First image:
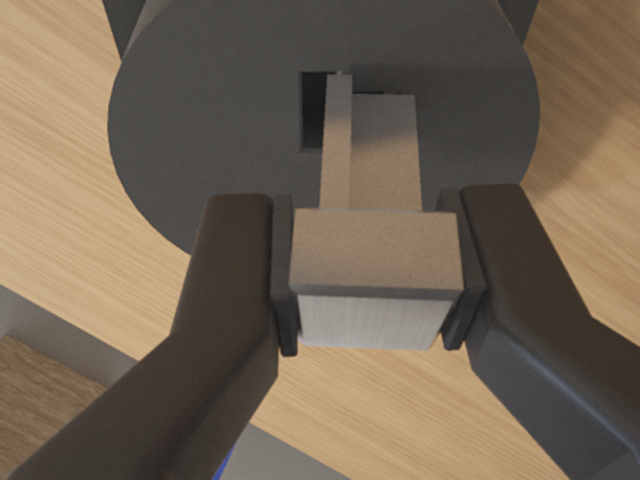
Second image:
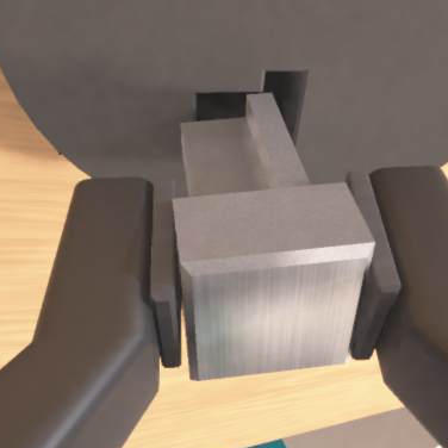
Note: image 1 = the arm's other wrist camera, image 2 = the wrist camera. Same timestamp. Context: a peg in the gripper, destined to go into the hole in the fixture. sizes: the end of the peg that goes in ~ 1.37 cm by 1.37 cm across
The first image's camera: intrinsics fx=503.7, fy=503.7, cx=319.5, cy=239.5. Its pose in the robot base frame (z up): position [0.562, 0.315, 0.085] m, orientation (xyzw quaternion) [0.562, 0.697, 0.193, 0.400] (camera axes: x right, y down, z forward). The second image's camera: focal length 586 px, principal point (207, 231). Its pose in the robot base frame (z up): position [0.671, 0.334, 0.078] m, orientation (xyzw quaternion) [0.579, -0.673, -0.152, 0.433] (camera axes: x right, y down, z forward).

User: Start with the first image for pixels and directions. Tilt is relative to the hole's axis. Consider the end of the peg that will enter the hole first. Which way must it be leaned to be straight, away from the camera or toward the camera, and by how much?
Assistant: Away from the camera, 8°
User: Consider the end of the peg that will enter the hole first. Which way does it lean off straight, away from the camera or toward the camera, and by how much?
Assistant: Toward the camera, 8°
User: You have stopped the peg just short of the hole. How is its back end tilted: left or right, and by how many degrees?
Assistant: Left, 6°
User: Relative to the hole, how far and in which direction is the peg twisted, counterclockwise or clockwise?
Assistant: It's twisted 2° counterclockwise.
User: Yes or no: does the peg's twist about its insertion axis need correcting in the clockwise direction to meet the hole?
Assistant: Yes
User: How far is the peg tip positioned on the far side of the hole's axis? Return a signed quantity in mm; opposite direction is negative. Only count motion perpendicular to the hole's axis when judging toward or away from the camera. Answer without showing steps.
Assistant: -1.8
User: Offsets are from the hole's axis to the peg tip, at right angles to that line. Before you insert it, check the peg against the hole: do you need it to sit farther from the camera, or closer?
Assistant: Farther
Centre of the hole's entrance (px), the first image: (348, 114)
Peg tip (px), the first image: (369, 108)
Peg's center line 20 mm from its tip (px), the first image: (369, 210)
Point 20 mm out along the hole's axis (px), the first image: (358, 199)
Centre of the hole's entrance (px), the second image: (246, 116)
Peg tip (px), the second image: (225, 136)
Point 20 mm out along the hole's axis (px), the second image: (258, 214)
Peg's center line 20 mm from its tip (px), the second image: (248, 219)
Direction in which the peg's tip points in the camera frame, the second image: [-0.12, -0.65, 0.75]
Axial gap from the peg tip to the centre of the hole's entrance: 1.8 mm
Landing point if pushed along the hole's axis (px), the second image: (225, 128)
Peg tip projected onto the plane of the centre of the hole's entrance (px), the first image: (368, 101)
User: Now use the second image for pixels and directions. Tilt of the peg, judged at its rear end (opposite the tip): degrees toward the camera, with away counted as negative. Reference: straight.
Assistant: 9°
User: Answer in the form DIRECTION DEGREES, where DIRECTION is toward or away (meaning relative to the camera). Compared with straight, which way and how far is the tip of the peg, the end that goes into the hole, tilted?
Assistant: away 9
